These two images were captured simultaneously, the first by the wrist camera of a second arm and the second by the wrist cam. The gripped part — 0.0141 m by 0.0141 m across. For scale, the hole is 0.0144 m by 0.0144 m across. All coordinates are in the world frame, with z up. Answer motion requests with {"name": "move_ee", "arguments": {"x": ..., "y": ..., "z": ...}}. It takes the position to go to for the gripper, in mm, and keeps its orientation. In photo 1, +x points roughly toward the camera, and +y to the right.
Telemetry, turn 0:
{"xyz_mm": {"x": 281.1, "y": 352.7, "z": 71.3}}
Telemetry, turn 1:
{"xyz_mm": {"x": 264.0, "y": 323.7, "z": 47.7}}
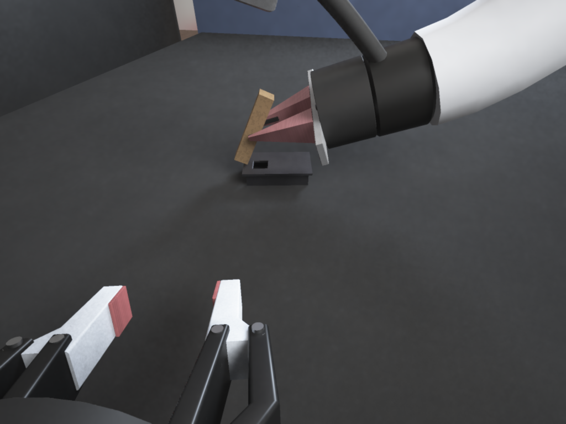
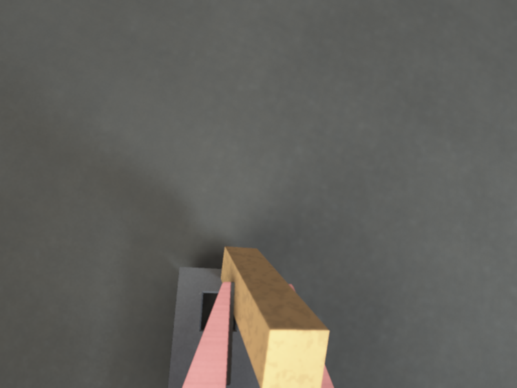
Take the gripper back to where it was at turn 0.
{"name": "move_ee", "arguments": {"x": 281.1, "y": 352.7, "z": 71.3}}
